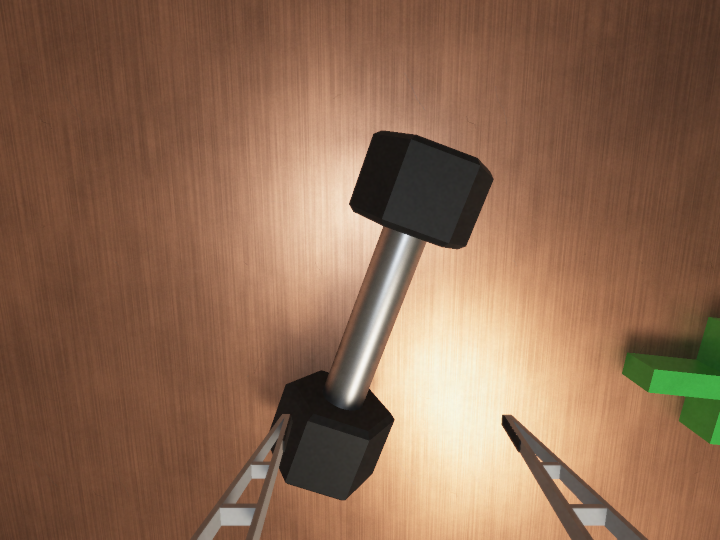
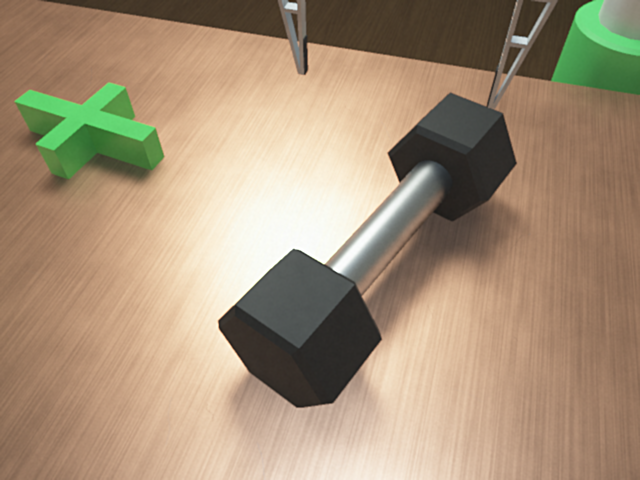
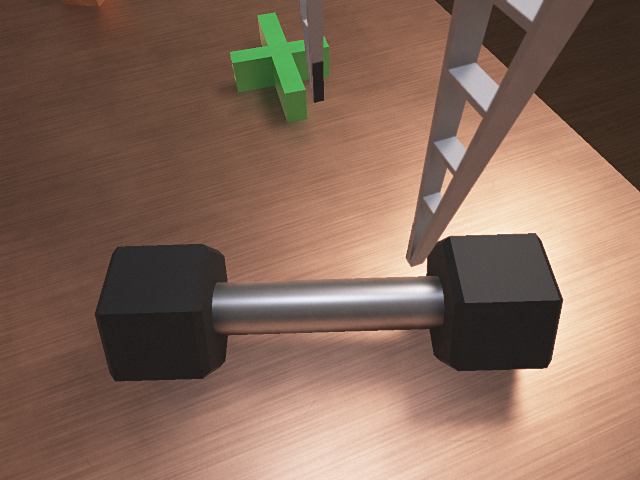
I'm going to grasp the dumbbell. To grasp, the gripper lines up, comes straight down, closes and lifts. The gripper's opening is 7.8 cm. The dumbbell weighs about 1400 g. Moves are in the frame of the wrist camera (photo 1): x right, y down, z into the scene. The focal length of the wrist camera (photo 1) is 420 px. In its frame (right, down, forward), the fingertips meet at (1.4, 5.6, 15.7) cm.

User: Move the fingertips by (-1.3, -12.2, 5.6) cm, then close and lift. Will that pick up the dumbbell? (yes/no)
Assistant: no

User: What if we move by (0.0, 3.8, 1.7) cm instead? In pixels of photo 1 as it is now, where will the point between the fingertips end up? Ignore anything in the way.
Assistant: (393, 495)

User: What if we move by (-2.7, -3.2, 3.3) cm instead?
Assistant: (331, 322)

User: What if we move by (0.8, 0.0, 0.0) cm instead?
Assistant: (419, 419)

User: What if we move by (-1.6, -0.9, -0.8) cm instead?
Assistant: (353, 402)
